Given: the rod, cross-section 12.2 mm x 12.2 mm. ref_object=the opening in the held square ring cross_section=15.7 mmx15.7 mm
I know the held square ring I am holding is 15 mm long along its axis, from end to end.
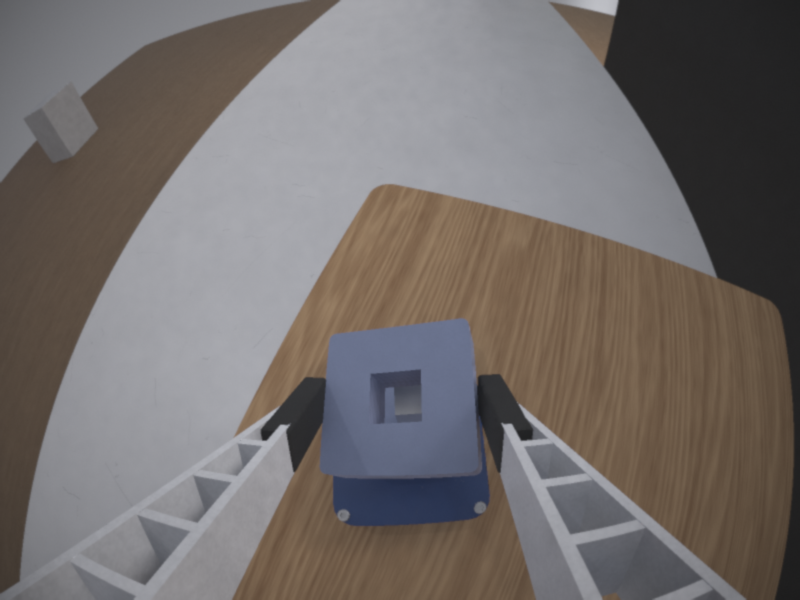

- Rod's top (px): (411, 397)
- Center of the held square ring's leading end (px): (407, 408)
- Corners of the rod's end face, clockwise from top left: (393, 382), (426, 380), (429, 412), (395, 415)
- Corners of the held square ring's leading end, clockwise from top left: (347, 351), (472, 337), (482, 474), (340, 477)
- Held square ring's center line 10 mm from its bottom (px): (399, 401)
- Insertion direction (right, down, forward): [0.06, 0.52, 0.85]
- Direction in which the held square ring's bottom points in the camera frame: [0.27, 0.50, 0.82]
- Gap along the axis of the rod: 11 mm
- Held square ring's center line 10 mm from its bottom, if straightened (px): (406, 400)
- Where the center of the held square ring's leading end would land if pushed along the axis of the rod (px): (409, 416)
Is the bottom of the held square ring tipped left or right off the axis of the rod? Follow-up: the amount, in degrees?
12° right
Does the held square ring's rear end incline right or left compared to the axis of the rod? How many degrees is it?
12° left
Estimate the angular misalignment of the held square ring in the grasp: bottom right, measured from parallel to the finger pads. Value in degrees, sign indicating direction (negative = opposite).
12
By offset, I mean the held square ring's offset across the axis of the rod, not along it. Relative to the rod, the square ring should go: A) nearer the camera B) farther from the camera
B
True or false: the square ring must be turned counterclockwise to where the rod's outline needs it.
True
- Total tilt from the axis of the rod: 12°
